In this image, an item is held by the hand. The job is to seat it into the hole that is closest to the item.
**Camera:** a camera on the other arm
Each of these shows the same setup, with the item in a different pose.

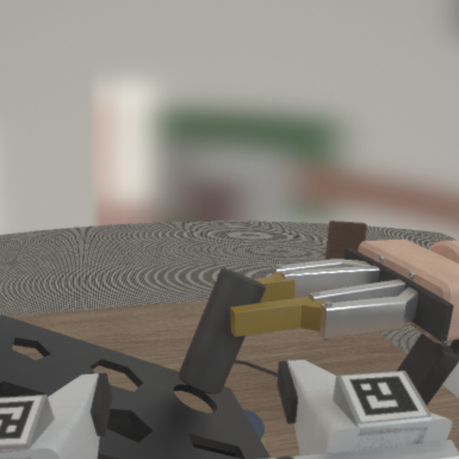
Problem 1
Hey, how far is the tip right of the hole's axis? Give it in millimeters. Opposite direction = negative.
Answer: -2.2
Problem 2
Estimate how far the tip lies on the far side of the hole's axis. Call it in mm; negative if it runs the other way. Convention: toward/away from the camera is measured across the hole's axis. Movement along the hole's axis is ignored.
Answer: -0.6
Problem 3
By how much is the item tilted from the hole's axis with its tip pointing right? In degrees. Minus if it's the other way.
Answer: 5.5
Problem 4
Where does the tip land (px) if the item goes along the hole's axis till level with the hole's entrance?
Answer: (192, 397)
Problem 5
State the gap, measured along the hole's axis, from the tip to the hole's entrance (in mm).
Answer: 9.9 mm

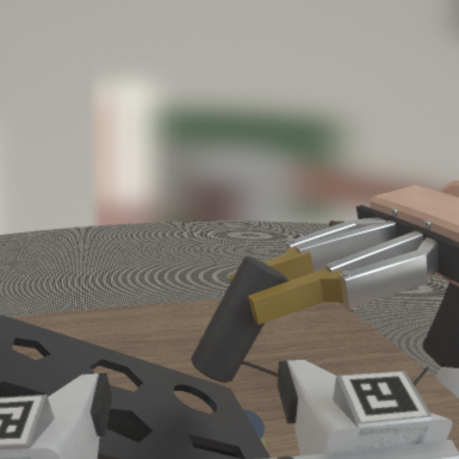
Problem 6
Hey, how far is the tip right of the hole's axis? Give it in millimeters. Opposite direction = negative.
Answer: 0.0
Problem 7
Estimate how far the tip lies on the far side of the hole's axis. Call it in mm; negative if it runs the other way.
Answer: 0.0
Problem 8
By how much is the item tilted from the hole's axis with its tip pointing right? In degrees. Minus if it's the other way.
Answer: 0.0
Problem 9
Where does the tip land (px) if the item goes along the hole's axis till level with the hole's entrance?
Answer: (195, 398)
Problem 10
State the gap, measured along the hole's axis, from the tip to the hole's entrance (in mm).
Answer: 21.0 mm

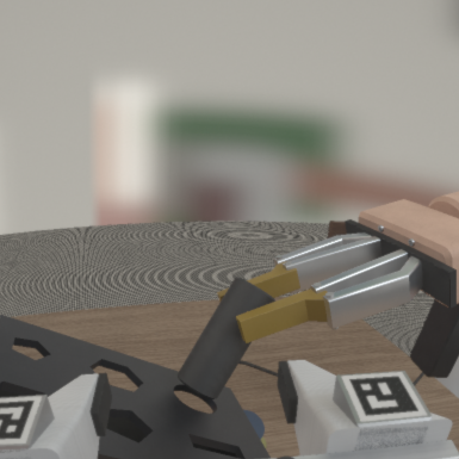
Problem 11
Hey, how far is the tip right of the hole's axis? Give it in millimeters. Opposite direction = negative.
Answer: -2.8
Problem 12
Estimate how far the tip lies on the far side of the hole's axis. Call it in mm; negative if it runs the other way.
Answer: -1.4
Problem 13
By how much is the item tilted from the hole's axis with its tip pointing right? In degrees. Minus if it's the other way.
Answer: -2.7
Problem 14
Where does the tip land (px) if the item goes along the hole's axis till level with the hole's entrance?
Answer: (191, 397)
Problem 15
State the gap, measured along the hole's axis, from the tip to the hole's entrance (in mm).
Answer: 7.1 mm
